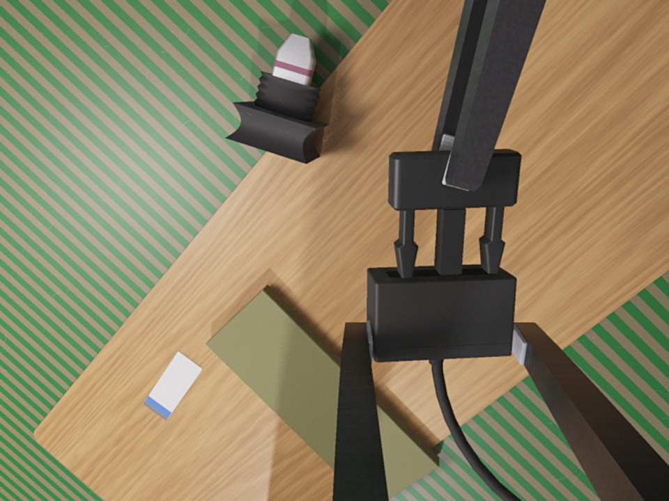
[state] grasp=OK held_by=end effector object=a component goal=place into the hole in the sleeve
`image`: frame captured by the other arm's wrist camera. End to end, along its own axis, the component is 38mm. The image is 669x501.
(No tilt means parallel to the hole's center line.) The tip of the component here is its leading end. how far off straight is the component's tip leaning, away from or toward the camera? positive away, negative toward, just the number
+6°
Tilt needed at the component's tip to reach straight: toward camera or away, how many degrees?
Toward, 6°
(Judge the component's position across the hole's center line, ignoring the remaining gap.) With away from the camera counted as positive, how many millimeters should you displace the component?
12.0 mm
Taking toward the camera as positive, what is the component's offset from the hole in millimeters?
12.0 mm
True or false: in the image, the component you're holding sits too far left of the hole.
False
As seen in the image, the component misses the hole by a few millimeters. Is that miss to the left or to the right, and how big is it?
To the right, 2.7 mm
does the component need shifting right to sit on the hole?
no
